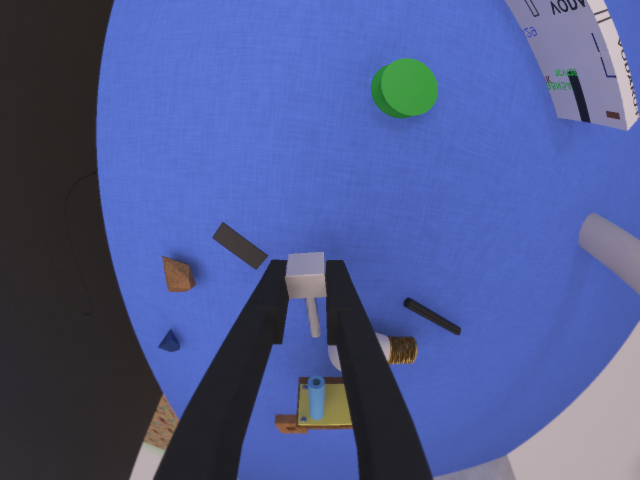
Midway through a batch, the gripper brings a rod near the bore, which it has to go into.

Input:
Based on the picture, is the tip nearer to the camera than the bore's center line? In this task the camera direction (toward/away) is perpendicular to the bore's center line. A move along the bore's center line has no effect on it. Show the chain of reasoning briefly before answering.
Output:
Tip at (315, 333), bore at (316, 381)
Gap along the axis ≈ 62.2 mm
Pushed straight in, it lands at (316, 385)
Its miss has a component of 3.8 px nearer to the camera
Scale that way ≈ 1.02 px/mm
Offset = 3.8 / 1.02 = 3.7 mm
=> yes
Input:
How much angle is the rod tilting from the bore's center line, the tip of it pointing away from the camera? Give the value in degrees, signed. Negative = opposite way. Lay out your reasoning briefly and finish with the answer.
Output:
Tip at (315, 333)
50 mm back along its center line: (306, 272)
If it were straight, that would be at (314, 265)
The difference has a component of 5.9 px nearer to the camera
At about 1.05 px/mm, that's 5.9 / 1.05 = 5.6 mm
Its back end leans asin(5.6 / 50) = 6° that way, so its tip points further from the camera
=> 6
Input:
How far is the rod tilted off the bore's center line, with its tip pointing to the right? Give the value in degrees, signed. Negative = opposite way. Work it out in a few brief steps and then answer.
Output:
Tip at (315, 333)
50 mm back along its center line: (306, 272)
If it were straight, that would be at (314, 265)
The difference has a component of 8.0 px to the left
At about 1.98 px/mm, that's 8.0 / 1.98 = 4.0 mm
Its back end leans asin(4.0 / 50) = 5° that way, so its tip points to the right
=> 5
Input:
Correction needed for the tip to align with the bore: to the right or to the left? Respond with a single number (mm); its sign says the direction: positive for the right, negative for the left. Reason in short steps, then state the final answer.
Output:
Tip at (315, 333), bore at (316, 381)
Gap along the axis ≈ 62.2 mm
Pushed straight in, it lands at (316, 385)
Its miss has a component of 0.1 px to the right
Scale that way ≈ 1.27 px/mm
Offset = 0.1 / 1.27 = 0.1 mm
=> -0.1
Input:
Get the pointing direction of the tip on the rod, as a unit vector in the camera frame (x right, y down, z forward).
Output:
[0.08, 0.84, 0.53]
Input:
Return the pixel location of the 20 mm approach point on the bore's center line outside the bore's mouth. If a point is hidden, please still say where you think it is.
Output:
(315, 367)
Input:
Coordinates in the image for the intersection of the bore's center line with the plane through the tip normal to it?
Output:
(315, 329)
